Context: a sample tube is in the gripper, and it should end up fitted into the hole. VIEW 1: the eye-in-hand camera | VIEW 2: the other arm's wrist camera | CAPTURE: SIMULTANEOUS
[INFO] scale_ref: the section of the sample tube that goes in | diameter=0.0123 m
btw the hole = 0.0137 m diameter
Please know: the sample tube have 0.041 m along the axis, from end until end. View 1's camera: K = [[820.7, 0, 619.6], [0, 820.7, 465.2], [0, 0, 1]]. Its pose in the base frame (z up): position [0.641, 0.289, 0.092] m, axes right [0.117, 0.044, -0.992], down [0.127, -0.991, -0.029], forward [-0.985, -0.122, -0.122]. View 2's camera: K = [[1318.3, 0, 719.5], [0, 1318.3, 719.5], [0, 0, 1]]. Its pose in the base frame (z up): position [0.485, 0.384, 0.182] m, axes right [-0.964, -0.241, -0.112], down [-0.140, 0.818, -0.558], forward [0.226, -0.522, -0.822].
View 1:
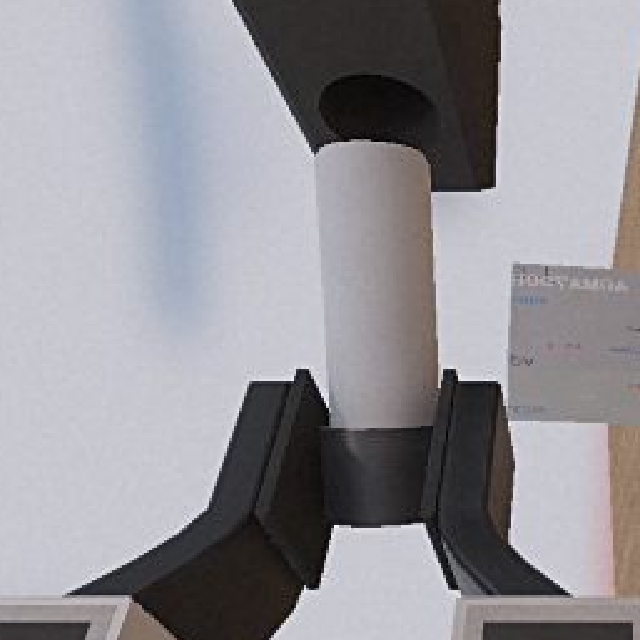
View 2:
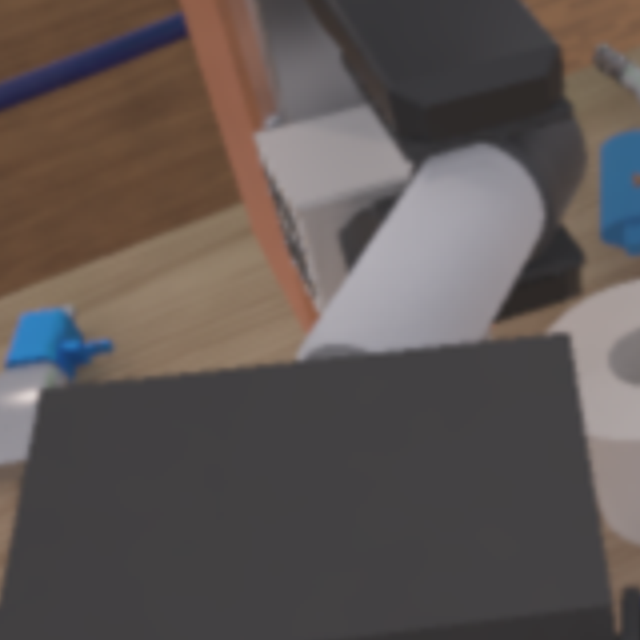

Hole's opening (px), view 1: (382, 117)
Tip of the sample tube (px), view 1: (372, 154)
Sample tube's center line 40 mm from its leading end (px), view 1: (391, 510)
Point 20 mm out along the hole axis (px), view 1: (368, 272)
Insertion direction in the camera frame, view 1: [-0.01, -0.96, 0.28]
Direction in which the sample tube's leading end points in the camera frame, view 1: [-0.02, -0.99, -0.12]
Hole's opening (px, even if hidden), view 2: (384, 448)
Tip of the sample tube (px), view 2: (361, 398)
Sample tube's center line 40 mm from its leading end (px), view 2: (515, 146)
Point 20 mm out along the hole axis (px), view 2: (379, 297)
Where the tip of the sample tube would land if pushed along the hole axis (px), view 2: (362, 449)
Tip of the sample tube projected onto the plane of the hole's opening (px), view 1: (376, 107)
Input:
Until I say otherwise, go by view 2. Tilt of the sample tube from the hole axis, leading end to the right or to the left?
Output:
Left
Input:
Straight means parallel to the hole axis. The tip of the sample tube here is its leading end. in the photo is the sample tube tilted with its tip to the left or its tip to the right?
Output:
left
